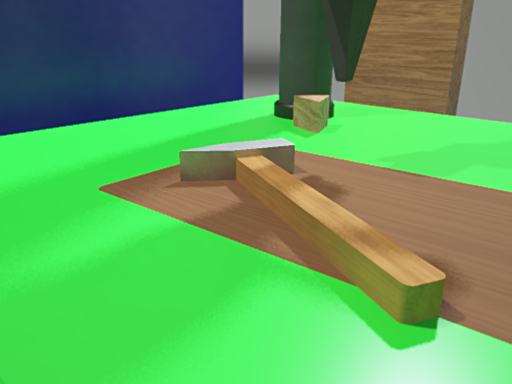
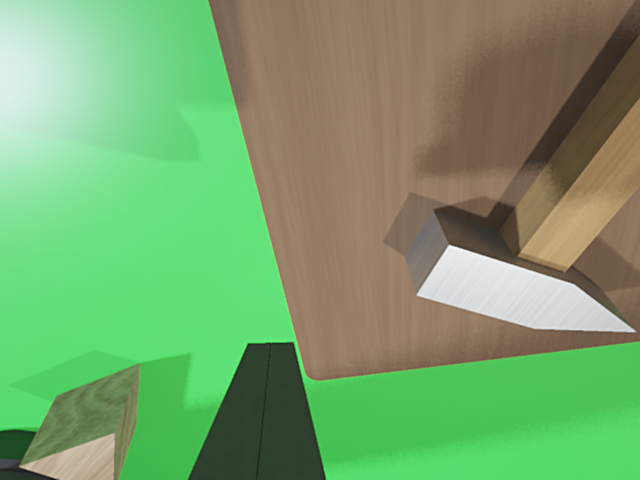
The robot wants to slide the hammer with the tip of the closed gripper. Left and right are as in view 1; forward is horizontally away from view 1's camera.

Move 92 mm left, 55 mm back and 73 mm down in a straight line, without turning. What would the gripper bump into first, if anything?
The hammer
